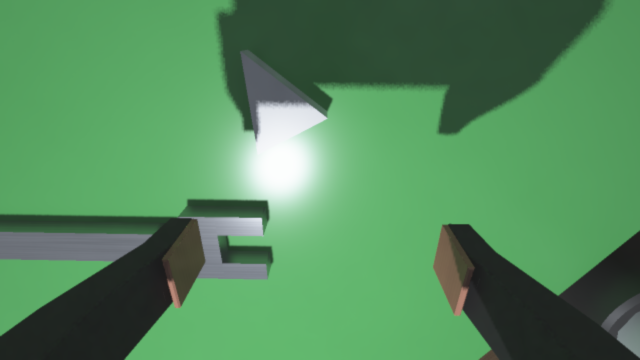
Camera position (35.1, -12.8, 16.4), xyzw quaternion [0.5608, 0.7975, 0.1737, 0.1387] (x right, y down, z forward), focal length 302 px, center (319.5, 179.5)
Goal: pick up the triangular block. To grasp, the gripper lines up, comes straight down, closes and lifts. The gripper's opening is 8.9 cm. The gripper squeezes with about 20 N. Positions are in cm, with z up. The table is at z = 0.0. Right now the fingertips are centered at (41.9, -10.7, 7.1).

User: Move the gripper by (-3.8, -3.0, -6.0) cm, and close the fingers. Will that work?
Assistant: Yes
